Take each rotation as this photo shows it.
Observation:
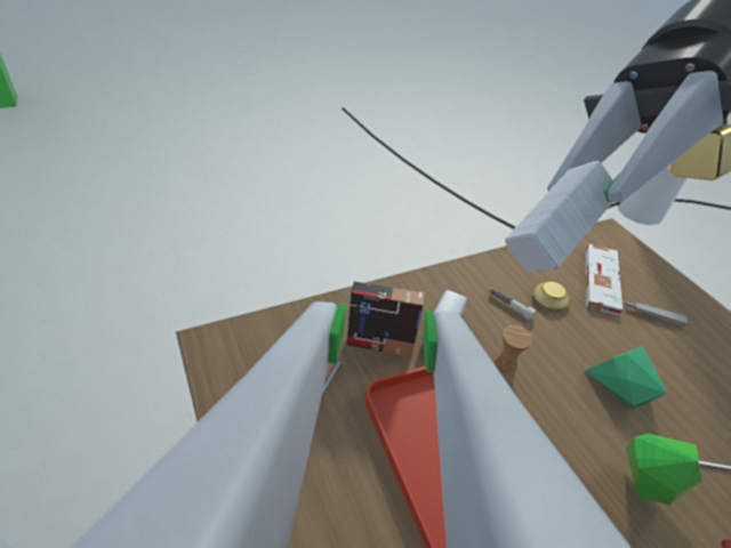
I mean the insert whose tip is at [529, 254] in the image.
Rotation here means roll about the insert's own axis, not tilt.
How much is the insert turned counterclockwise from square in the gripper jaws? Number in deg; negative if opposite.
19
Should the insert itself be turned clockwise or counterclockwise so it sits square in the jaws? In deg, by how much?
19 degrees clockwise
